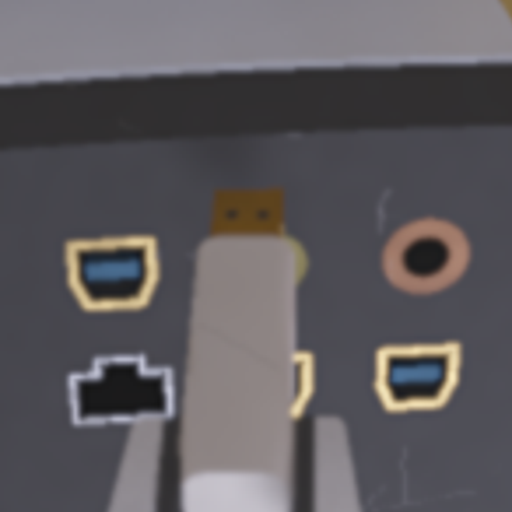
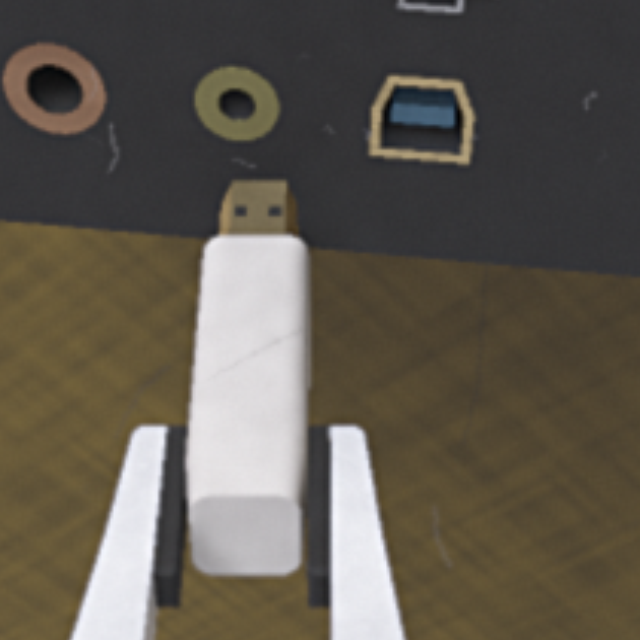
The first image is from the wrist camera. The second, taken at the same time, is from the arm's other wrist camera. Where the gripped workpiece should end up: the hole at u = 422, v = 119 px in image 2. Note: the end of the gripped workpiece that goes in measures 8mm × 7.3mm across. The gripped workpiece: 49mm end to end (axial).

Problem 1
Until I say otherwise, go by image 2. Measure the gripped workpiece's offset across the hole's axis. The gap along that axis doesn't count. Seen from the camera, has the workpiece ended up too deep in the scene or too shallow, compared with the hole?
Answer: Too deep

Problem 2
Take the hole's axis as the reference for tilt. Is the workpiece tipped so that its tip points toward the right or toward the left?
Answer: Its tip points toward the left.

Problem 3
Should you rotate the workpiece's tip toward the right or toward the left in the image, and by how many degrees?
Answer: Toward the right, 6°

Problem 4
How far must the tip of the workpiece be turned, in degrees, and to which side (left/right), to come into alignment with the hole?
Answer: 6 degrees, right

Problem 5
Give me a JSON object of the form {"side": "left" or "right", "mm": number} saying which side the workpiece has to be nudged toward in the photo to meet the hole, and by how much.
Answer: {"side": "right", "mm": 15}

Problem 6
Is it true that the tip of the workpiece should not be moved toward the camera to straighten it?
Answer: No

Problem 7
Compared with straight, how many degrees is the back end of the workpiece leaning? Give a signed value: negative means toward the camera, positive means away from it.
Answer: -4°

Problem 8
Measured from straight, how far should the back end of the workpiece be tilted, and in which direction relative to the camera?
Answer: 4°, away from the camera
